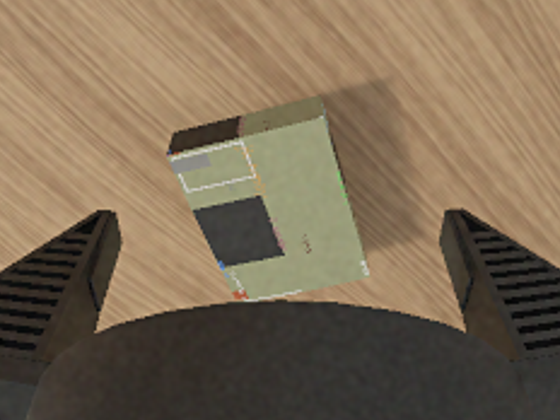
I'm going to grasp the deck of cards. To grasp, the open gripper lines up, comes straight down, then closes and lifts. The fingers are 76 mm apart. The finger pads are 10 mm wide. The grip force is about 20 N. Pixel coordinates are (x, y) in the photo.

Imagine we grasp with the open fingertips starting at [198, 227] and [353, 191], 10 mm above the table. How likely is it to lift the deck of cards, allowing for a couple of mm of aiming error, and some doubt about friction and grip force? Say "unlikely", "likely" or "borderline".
likely
